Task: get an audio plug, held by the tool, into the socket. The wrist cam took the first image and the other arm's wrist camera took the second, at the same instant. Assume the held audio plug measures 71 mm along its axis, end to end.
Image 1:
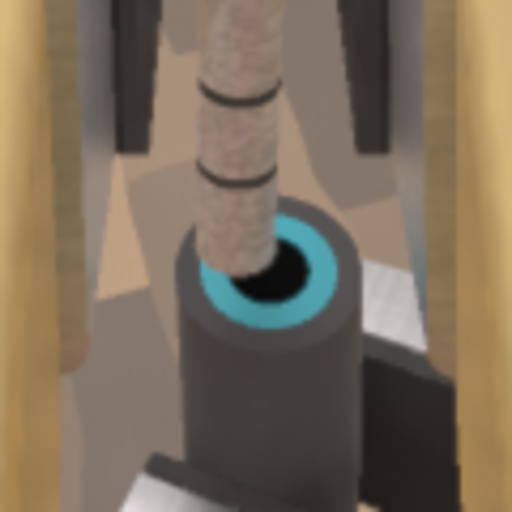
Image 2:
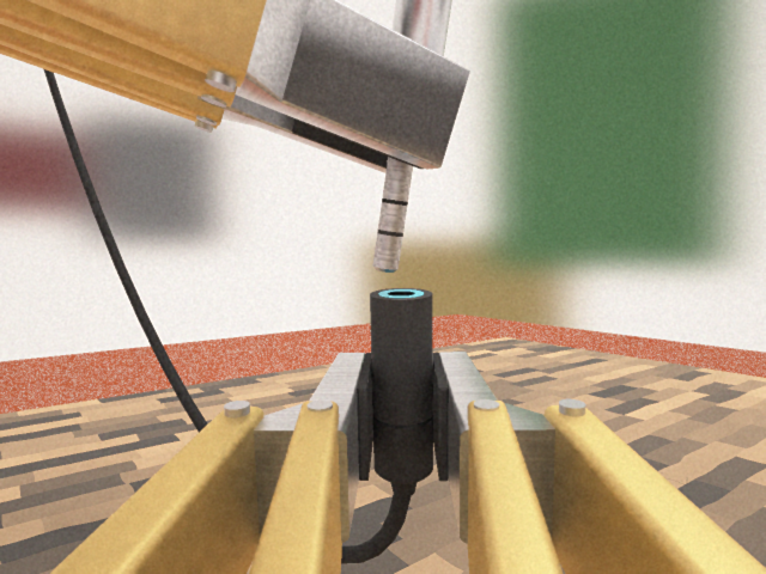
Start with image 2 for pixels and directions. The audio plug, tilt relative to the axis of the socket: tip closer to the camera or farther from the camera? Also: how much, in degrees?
1° closer
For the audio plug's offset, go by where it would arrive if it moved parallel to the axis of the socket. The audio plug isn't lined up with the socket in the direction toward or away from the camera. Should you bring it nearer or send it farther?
Nearer
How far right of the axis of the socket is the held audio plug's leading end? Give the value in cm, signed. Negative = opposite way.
-0.4
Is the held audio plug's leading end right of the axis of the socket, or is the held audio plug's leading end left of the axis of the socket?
left
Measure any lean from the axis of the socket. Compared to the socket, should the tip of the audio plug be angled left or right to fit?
Right.
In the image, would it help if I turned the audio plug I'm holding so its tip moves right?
Yes
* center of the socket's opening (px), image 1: (268, 269)
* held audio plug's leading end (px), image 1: (234, 255)
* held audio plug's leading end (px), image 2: (384, 271)
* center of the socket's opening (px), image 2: (401, 293)
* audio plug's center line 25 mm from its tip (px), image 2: (399, 168)
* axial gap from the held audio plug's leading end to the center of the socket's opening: 0.5 cm
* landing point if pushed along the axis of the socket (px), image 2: (385, 292)
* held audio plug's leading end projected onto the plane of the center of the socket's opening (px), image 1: (236, 302)
